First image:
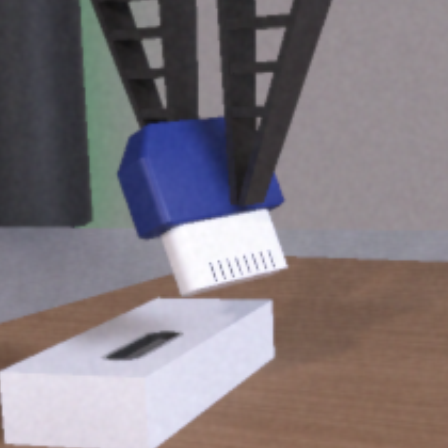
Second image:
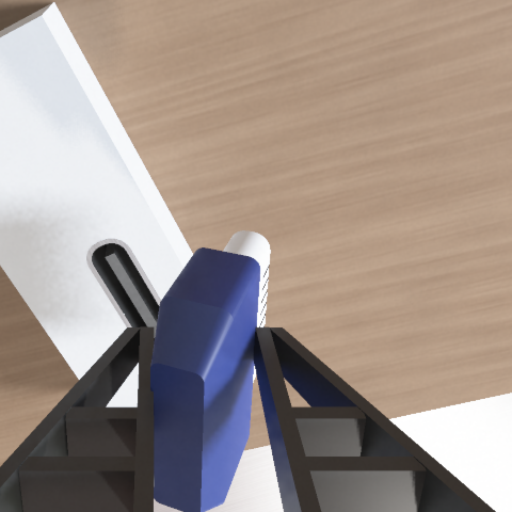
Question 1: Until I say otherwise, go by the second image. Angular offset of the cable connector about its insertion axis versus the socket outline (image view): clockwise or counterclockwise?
clockwise
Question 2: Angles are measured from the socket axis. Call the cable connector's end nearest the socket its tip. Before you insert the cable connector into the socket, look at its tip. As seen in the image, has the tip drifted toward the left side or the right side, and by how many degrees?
The right side, 23 degrees
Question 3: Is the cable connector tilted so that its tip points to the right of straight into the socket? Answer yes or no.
yes
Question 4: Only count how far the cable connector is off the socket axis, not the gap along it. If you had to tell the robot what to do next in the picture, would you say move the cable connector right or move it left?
I'd say move it left.
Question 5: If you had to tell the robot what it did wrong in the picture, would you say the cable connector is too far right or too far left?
I'd say it's too far right.
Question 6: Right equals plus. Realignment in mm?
-17.8 mm
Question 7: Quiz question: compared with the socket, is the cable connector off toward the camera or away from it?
Toward it
